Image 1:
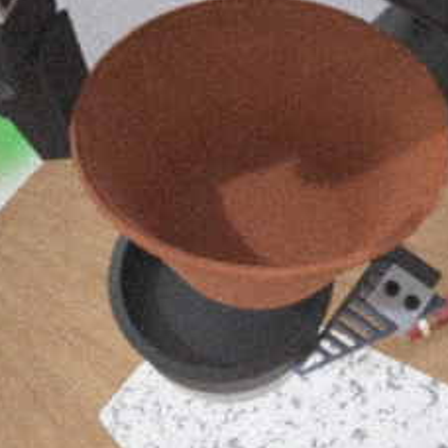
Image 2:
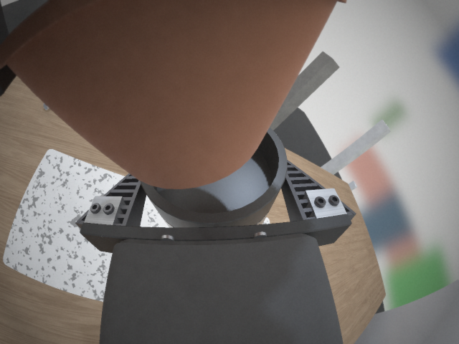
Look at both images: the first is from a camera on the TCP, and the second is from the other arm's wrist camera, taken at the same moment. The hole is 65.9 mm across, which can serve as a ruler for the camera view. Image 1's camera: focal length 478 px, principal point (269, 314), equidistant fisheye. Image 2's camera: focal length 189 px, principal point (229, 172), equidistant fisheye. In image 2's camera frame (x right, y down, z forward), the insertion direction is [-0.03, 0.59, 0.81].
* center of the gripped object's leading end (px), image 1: (256, 219)
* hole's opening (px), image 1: (218, 267)
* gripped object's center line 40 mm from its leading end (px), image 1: (264, 120)
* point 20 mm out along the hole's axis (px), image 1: (213, 238)
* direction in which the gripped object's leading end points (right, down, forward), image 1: [-0.06, 0.33, 0.94]
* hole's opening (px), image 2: (211, 150)
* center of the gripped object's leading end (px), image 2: (187, 124)
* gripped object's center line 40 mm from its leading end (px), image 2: (167, 7)
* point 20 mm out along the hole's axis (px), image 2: (210, 117)
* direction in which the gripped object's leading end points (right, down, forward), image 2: [0.00, 0.56, 0.83]
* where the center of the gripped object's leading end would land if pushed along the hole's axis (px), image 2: (194, 167)
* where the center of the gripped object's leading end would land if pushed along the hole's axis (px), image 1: (257, 259)
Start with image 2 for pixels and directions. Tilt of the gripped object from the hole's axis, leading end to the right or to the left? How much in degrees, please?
right, 2°
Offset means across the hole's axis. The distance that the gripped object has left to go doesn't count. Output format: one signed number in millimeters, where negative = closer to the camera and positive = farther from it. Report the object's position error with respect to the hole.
-9
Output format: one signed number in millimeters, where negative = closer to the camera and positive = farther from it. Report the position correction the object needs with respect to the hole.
9
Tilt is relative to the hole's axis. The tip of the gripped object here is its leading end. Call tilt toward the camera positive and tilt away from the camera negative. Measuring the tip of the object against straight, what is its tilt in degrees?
-2°
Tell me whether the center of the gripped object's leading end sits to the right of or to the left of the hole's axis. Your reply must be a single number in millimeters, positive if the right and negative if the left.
-9
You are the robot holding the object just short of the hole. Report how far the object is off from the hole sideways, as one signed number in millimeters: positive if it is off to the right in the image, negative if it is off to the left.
-9 mm
